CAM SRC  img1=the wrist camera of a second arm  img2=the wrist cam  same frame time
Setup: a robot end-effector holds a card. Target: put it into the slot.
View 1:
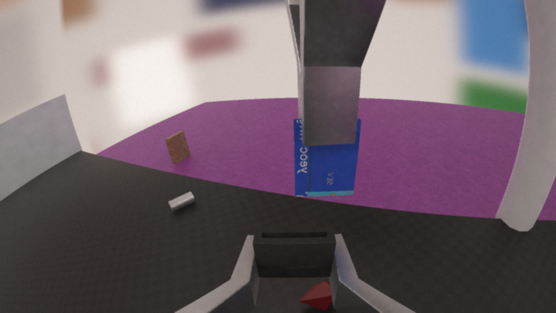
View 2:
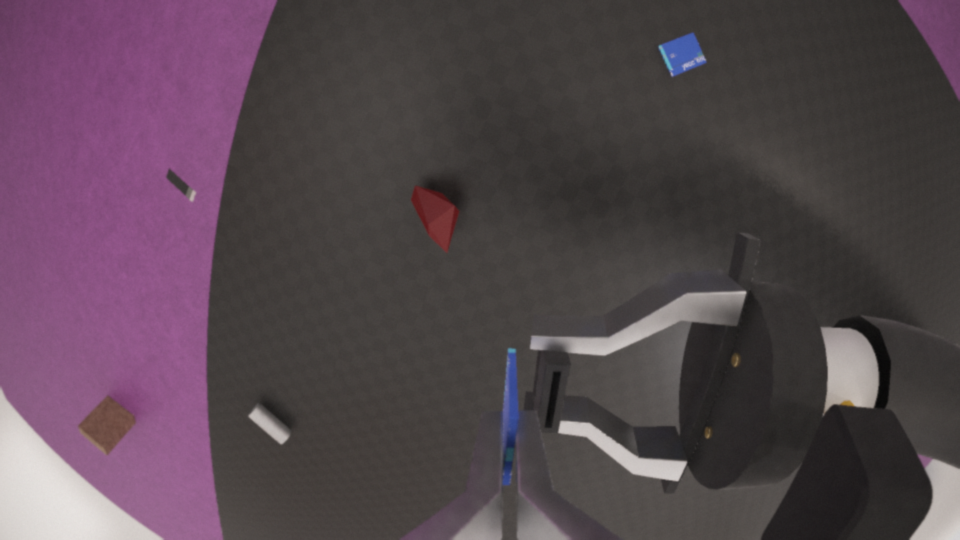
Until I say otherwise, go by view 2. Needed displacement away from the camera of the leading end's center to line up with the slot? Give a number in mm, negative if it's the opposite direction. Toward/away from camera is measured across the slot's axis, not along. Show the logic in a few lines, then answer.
View 2: leading end at x=508, y=381, slot at x=552, y=401
View 1: leading end at x=324, y=194, slot at x=294, y=235
Let g be the gap along the axis, d the offset away from view 2's camera, and s the offset to the right in view 2
s ≈ -13.5 mm
In view 2 it looks -8.3 mm out along the axis: 0.62 g + 0.79 d + 0.06 s = -8.3
In view 1 it looks 16.2 mm out along the axis: 0.7 g - 0.13 d - 0.7 s = 16.2
Solving: g = 6.9 mm, d = -14.9 mm
Answer: 14.9
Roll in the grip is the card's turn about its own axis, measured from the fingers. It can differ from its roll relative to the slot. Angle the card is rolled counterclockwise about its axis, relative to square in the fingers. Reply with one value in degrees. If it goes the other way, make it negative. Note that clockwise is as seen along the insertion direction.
-5
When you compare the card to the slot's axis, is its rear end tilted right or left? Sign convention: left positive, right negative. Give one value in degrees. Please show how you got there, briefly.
Leading end at x=508, y=381
30 mm back along its center line: x=509, y=448
If it were straight, that would be at x=509, y=448
The difference has a component of 0.0 px left
At about 4.05 px/mm, that's 0.0 / 4.05 = 0.0 mm
Its rear end leans asin(0.0 / 30) = 0° that way
Answer: 0
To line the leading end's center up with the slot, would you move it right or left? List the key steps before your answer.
Leading end at x=508, y=381, slot at x=552, y=401
Gap along the axis ≈ 6.9 mm
Pushed straight in, it lands at x=508, y=369
Its miss has a component of 40.5 px left
Scale that way ≈ 3.01 px/mm
Offset = 40.5 / 3.01 = 13.5 mm
Answer: Right
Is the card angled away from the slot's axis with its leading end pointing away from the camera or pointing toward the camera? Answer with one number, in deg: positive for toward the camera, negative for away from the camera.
0
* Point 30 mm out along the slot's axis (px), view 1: x=293, y=163
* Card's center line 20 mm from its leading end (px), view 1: x=326, y=150
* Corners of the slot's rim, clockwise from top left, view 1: x=261, y=232, x=327, y=231, x=327, y=236, x=261, y=237
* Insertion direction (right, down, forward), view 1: [0.05, 0.90, 0.44]
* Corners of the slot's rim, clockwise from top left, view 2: x=553, y=371, x=561, y=371, x=551, y=428, x=544, y=428
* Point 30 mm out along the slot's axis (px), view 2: x=562, y=463
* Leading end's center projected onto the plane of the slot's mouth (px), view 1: x=323, y=207
